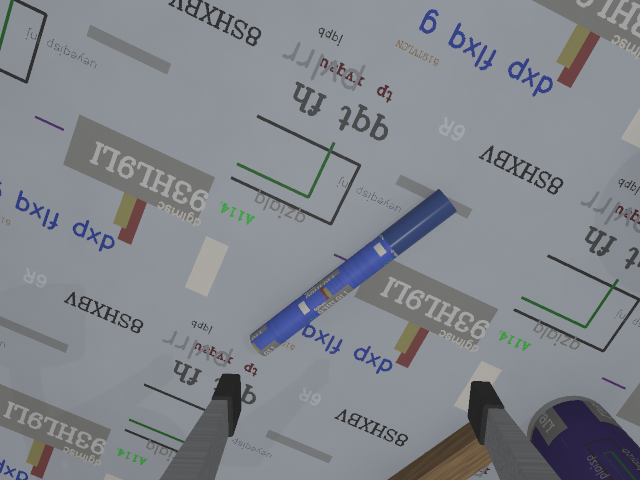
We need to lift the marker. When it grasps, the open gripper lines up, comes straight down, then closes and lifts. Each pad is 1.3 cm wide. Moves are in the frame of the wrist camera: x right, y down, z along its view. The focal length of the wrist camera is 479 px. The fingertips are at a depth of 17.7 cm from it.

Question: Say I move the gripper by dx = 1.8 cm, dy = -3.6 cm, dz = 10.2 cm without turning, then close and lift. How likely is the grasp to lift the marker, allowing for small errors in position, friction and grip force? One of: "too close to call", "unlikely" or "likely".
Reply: too close to call

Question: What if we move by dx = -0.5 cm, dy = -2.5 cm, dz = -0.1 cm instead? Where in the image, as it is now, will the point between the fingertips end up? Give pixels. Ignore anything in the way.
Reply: [341, 328]
